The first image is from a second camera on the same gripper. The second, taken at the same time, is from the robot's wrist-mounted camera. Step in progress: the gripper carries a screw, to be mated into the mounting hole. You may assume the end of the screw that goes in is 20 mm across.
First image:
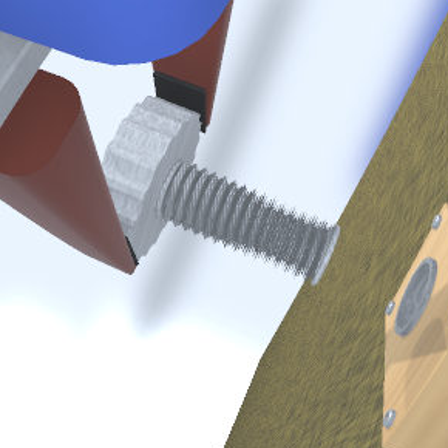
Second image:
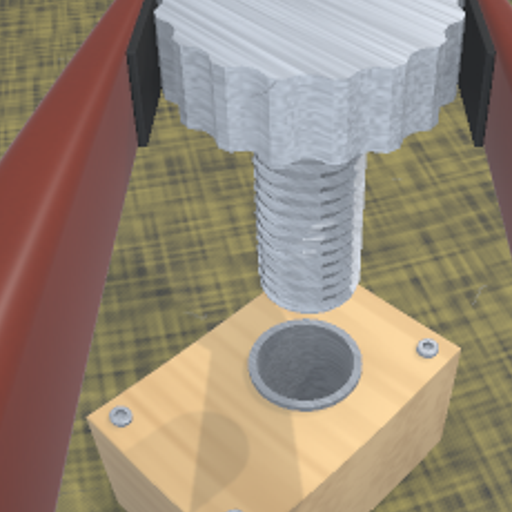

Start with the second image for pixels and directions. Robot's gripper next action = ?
Shift the screw 0.1 cm to the left and 0.1 cm toward the viewer. Then guide it straight in.
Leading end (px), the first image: [327, 256]
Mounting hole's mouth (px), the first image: [412, 295]
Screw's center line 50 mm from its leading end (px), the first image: [173, 189]
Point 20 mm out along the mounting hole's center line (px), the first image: [352, 269]
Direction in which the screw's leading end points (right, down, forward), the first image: [0.92, 0.40, -0.05]
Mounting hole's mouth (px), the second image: [305, 361]
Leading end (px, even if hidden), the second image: [309, 278]
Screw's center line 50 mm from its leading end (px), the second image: [309, 76]
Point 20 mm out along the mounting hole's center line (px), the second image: [305, 306]
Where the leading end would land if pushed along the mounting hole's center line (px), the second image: [309, 359]
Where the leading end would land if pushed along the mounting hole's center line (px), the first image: [412, 293]
